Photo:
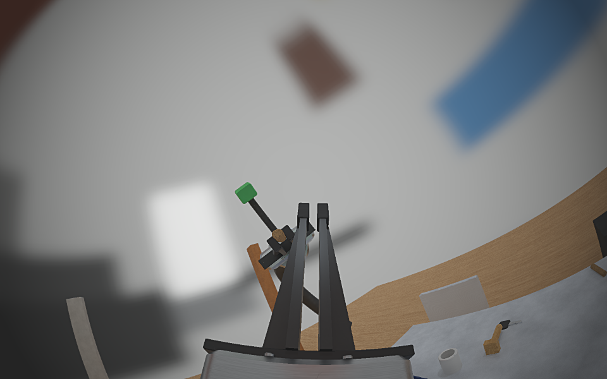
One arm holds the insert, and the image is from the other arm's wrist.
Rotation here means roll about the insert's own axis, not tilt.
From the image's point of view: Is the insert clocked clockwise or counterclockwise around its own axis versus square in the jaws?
clockwise

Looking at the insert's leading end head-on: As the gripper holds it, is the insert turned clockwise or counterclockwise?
clockwise
